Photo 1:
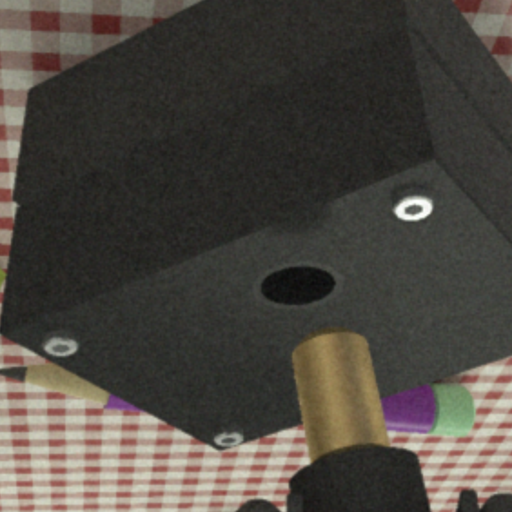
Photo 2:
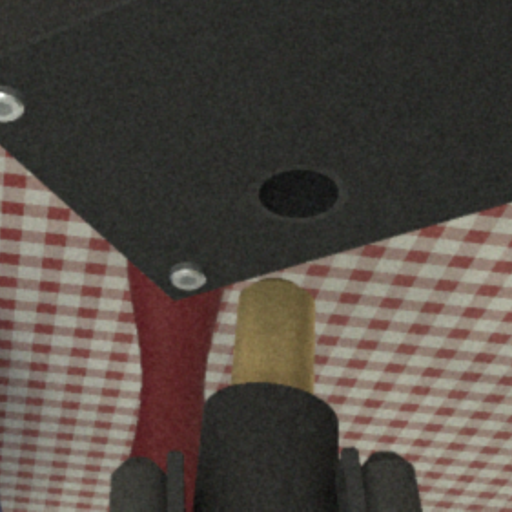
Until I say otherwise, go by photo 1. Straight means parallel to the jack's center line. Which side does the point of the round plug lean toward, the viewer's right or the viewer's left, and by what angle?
The viewer's left, 5°
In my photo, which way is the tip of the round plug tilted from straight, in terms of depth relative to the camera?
Toward the camera
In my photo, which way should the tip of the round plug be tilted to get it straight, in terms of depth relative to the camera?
Away from the camera
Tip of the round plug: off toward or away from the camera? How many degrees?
Toward, 3°
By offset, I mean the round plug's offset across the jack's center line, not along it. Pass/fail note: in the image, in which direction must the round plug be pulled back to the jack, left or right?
Left
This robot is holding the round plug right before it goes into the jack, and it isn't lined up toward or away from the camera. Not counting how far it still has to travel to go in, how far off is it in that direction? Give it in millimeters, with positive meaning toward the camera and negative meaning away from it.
+4.8 mm
